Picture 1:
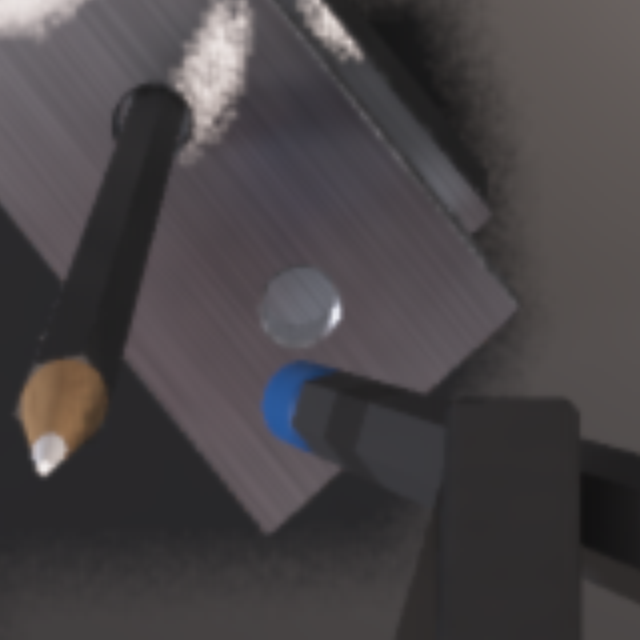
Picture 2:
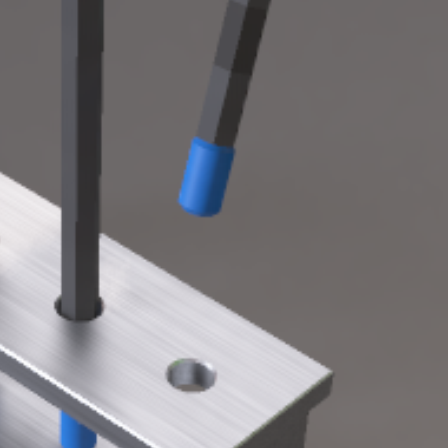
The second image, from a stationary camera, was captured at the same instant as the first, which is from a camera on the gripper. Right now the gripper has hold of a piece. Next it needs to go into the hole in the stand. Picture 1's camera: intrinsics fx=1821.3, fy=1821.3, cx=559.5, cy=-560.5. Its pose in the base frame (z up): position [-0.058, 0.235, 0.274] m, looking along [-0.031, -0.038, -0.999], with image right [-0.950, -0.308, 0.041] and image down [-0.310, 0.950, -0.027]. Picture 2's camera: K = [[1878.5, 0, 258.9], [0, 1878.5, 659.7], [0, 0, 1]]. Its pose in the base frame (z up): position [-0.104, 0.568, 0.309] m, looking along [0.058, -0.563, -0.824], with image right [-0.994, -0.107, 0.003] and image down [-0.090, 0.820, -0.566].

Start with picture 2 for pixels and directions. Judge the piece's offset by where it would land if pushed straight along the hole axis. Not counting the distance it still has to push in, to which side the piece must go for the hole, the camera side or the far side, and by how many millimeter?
To the camera side, 2.9 mm.

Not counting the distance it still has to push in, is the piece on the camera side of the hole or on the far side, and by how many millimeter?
On the far side, 2.9 mm.

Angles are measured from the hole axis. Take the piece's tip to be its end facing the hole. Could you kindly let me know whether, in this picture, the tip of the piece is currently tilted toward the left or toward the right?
The tip is tilted toward the left.

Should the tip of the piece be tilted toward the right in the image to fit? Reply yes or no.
yes

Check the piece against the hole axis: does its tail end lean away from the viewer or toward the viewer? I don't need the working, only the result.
away

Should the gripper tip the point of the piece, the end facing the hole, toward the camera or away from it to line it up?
Away from it

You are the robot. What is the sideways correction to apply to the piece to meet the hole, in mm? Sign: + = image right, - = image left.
+0.8 mm

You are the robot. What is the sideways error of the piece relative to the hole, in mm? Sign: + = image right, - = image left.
-0.8 mm

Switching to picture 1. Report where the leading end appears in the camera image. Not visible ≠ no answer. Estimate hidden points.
(296, 400)

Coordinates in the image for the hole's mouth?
(299, 306)

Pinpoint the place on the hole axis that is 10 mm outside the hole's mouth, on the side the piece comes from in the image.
(298, 338)

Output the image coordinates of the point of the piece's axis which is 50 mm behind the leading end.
(452, 457)

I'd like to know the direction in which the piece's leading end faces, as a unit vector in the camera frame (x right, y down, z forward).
[-0.36, 0.37, 0.86]

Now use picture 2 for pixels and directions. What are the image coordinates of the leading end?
(198, 211)

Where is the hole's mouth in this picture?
(191, 375)

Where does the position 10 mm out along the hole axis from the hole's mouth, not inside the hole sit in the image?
(194, 332)

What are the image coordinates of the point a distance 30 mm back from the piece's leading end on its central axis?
(241, 34)

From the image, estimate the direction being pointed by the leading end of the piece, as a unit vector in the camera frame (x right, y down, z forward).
[-0.25, 0.83, 0.50]

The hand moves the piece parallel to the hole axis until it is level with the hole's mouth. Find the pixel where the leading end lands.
(187, 364)

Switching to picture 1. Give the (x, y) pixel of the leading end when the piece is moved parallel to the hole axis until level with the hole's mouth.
(298, 279)
